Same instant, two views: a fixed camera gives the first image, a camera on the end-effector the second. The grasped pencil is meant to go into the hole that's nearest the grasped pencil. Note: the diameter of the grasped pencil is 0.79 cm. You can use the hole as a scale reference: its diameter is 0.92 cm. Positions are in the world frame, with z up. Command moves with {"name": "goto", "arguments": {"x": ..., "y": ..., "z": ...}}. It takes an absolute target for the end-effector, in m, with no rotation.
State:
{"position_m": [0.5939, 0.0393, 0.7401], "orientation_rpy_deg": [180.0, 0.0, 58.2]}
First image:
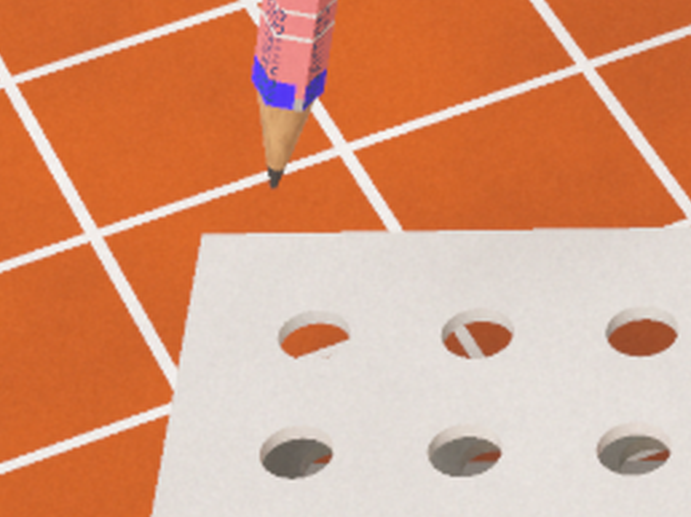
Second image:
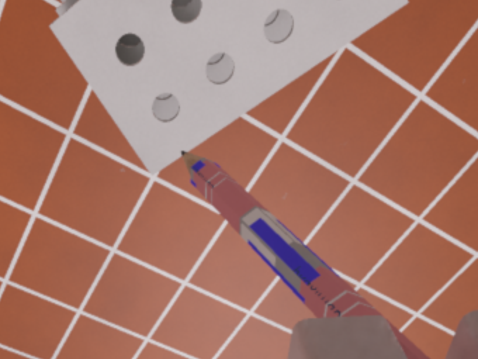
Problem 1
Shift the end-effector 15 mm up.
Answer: {"name": "goto", "arguments": {"x": 0.5939, "y": 0.0393, "z": 0.7551}}

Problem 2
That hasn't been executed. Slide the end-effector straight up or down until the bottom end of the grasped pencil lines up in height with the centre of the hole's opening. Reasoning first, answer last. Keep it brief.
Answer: Now at [0.5939, 0.0393, 0.7401]
Move by [0.0000, 0.0000, -0.0422]
x: 0.5939 + 0.0000 = 0.5939
y: 0.0393 + 0.0000 = 0.0393
z: 0.7401 - 0.0422 = 0.6979
So: {"name": "goto", "arguments": {"x": 0.5939, "y": 0.0393, "z": 0.6979}}
